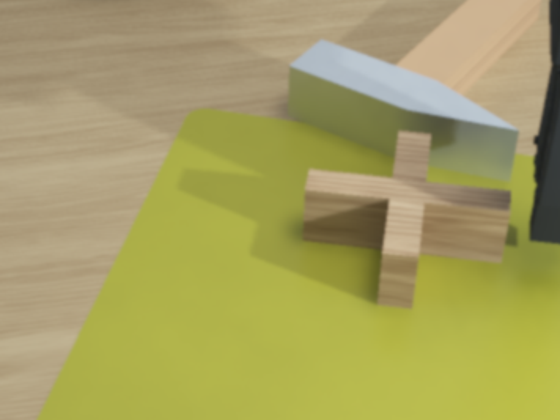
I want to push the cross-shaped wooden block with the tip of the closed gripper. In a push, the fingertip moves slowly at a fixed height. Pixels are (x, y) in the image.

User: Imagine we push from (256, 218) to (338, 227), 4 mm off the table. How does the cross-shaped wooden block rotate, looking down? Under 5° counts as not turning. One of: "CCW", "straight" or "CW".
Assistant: straight

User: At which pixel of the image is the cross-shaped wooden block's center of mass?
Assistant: (405, 216)

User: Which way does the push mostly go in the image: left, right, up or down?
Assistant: right
